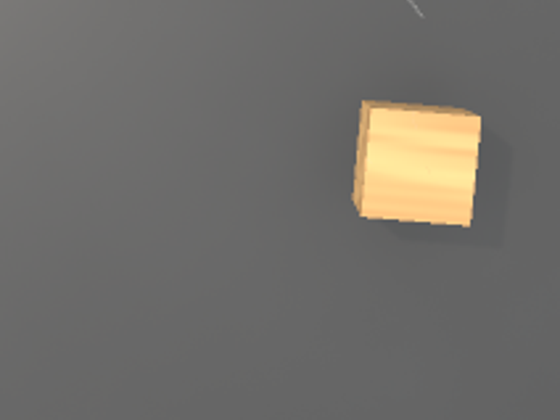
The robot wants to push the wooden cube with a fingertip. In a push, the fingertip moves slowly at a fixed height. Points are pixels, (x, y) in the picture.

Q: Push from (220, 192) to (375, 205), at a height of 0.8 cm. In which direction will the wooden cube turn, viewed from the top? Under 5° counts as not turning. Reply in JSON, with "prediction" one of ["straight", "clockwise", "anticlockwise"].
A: {"prediction": "anticlockwise"}
